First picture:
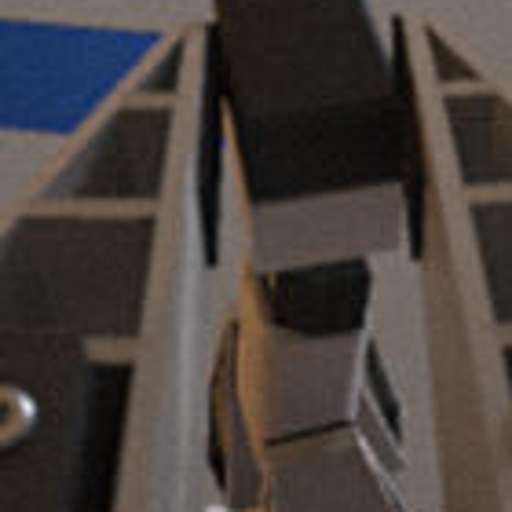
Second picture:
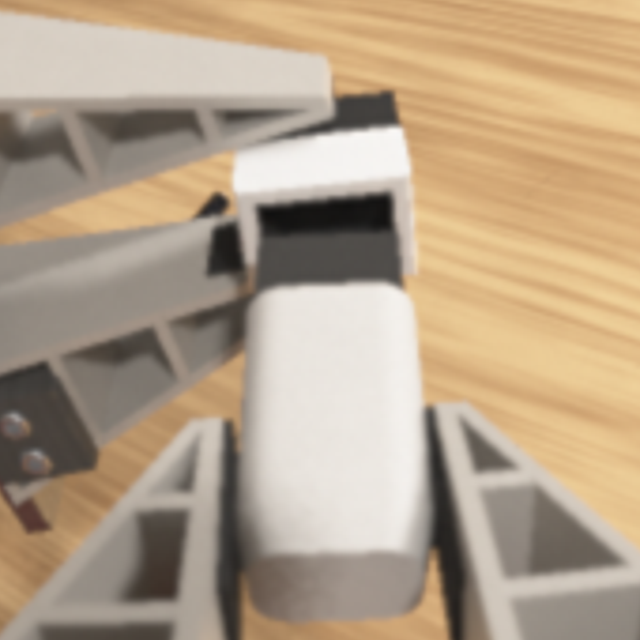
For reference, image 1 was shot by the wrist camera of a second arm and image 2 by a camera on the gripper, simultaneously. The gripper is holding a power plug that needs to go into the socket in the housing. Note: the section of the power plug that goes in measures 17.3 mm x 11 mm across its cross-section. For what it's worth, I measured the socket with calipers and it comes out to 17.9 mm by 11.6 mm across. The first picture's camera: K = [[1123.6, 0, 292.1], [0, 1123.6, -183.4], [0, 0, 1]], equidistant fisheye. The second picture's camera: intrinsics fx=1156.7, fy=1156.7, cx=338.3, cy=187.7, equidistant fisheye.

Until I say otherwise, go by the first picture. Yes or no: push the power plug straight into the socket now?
No. Swing the power plug's back end 4 degrees right and 3 degrees away from the camera, pivoting on its tip. Twist it 3 degrees counterclockwise, as seen from its back end. Then push it straight in.
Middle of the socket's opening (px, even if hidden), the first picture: [307, 190]
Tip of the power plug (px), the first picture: [309, 229]
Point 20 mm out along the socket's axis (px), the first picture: [311, 289]
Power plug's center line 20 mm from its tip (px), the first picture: [300, 327]
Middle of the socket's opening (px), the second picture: [328, 234]
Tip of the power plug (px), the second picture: [330, 267]
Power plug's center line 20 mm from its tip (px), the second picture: [332, 384]
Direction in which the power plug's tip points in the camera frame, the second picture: [-0.02, -0.60, 0.80]
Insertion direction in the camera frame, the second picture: [-0.05, -0.53, 0.85]
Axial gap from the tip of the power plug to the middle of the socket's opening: 7 mm
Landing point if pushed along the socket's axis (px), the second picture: [327, 234]
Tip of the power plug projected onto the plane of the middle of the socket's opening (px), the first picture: [307, 190]
